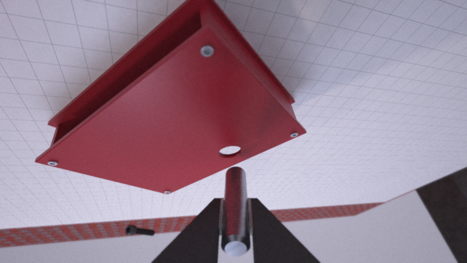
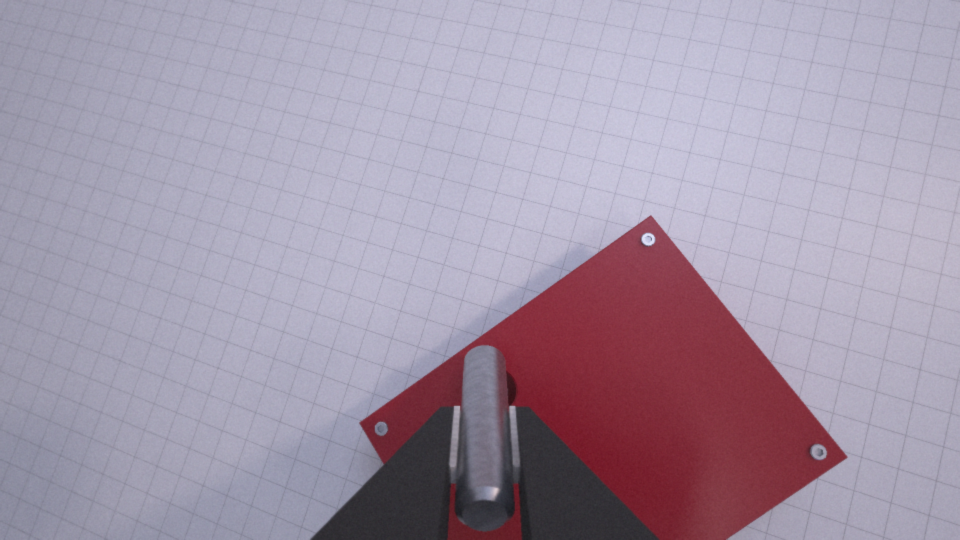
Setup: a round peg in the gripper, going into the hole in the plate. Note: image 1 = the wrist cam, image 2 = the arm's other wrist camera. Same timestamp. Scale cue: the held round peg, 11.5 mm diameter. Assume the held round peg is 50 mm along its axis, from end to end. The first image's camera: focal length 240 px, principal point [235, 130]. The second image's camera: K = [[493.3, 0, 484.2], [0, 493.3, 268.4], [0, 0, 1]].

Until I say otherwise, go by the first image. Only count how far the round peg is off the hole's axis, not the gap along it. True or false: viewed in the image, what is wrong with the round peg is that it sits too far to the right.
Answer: True
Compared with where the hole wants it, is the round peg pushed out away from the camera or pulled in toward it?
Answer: Pushed out
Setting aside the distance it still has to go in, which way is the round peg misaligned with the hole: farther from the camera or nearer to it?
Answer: Farther
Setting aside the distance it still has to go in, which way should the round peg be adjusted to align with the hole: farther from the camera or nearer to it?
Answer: Nearer
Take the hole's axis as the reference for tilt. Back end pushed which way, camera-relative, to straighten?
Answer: Away from the camera.
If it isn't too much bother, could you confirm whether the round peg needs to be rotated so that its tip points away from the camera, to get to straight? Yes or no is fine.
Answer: No
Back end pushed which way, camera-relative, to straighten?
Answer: Away from the camera.
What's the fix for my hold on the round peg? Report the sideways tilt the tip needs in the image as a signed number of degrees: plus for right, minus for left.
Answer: -5°
